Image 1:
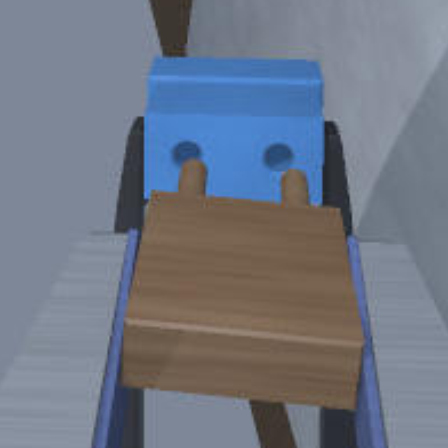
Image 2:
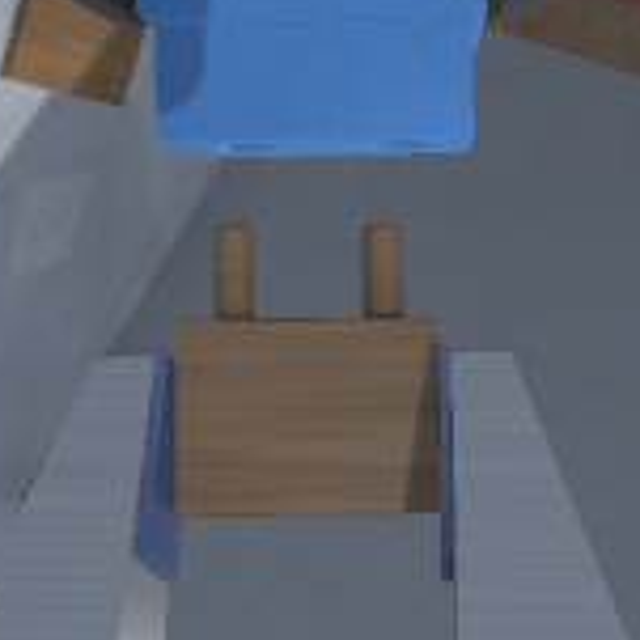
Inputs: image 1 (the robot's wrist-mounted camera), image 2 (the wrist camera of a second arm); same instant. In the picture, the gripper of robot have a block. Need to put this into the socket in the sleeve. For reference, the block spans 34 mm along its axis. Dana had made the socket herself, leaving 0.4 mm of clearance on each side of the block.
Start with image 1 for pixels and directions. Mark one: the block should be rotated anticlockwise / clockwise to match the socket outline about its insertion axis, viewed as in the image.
anticlockwise
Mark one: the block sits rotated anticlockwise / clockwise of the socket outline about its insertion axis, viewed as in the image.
clockwise
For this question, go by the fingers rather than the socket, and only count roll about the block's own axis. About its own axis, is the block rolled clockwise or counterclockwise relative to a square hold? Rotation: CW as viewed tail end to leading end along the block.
Clockwise
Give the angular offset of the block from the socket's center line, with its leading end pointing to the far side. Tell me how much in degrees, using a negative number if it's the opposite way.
-7
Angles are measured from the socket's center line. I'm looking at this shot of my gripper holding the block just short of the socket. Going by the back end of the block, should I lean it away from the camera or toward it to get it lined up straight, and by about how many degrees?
Toward the camera, 7°
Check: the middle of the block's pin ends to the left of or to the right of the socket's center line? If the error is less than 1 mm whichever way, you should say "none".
Right
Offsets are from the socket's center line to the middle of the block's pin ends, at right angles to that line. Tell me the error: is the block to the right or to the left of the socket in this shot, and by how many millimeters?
To the right, 2.1 millimeters
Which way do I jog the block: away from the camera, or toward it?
away
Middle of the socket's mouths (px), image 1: (233, 158)
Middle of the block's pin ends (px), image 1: (243, 173)
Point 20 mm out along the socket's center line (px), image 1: (230, 229)
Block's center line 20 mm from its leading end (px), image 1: (242, 269)
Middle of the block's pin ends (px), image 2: (308, 226)
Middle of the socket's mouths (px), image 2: (322, 147)
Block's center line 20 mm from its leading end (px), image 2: (309, 391)
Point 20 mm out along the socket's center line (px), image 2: (325, 316)
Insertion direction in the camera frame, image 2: [-0.01, -1.00, -0.05]
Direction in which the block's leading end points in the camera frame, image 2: [-0.01, -1.00, 0.07]
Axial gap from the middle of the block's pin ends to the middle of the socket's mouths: 9.2 mm
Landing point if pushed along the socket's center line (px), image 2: (307, 149)
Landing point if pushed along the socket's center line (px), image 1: (244, 145)
